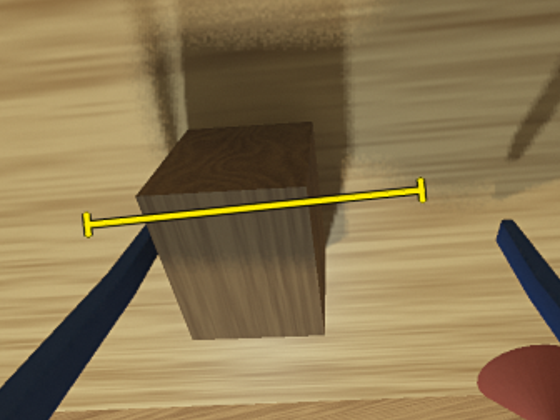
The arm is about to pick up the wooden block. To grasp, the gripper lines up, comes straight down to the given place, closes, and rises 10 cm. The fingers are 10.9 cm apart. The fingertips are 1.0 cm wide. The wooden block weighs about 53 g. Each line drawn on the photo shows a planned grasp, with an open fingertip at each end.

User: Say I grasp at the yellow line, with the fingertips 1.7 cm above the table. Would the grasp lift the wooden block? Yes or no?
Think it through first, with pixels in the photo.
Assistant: Open fingertips: (87, 224) and (421, 190)
Way in: clear.
The fingers overlap it by 2.0 cm from their tips.
Width at the pads: 4.2 cm
Once gripped, the pads press on it head-on.
Weight: about 53 g
Center of mass: (253, 228), 0.8 cm horizontally from the middle of where it's gripped
The pads can hold that.
Answer: Yes
